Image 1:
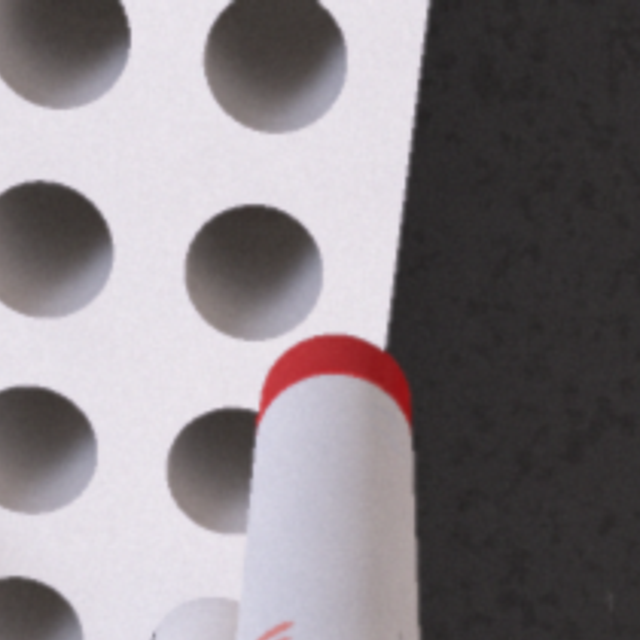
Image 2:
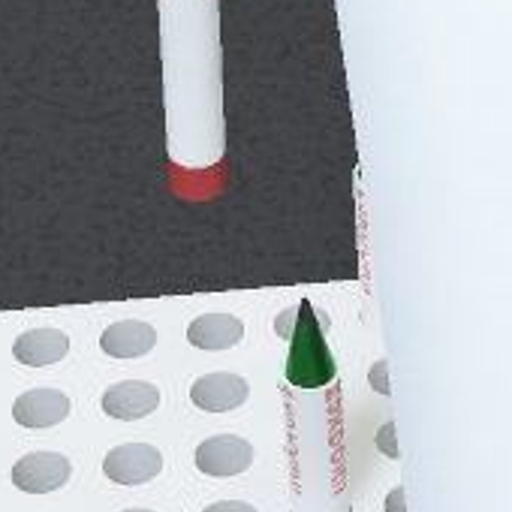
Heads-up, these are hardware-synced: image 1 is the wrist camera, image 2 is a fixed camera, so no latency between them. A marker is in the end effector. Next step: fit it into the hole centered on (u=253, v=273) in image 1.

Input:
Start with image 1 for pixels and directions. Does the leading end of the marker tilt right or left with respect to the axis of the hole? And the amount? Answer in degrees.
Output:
right, 1°

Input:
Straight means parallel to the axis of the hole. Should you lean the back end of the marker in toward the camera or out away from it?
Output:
toward

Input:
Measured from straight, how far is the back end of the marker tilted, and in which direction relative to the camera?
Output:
3°, away from the camera

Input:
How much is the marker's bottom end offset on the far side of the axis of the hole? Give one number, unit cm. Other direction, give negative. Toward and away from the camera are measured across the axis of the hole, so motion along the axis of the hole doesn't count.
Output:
0.04
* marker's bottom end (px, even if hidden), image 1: (335, 401)
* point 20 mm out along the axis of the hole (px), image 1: (250, 334)
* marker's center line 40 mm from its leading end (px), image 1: (329, 600)
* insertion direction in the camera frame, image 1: [-0.01, -0.45, 0.89]
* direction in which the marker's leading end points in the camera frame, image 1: [0.01, -0.49, 0.87]
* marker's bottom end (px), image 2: (198, 186)
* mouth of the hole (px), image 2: (215, 331)
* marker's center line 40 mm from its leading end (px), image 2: (190, 43)
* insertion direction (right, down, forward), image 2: [0.03, 0.70, 0.71]
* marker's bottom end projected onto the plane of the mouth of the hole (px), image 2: (212, 309)
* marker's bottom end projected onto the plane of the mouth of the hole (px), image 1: (330, 278)

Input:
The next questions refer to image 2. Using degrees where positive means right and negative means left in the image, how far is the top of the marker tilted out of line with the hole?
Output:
3°

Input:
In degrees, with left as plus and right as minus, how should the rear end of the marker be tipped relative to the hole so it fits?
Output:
+3°
